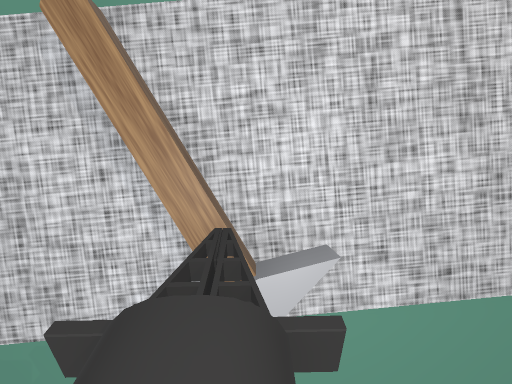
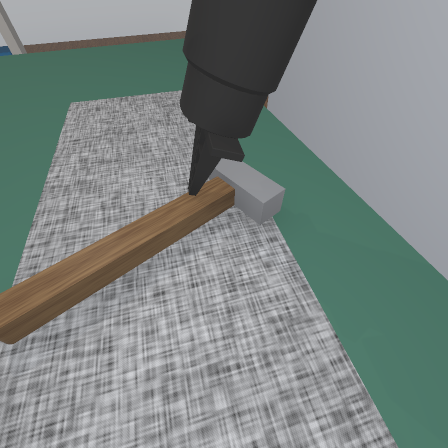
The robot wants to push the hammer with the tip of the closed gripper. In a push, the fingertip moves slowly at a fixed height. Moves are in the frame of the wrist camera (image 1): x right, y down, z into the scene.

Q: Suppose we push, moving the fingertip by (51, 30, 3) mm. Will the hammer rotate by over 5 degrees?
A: Yes

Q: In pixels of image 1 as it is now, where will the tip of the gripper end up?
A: (301, 277)

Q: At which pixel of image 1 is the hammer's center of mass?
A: (236, 285)

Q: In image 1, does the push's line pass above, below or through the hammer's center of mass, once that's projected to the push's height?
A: Above it

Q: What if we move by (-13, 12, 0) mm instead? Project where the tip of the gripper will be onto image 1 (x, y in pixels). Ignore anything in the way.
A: (202, 251)

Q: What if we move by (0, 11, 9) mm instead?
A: (225, 245)
